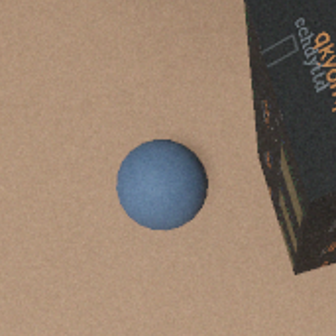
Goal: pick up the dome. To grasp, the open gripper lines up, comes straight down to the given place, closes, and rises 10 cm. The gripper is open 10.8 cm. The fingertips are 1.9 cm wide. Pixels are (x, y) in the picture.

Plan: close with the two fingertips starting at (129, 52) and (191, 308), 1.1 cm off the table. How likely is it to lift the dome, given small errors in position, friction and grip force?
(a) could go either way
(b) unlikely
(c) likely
a
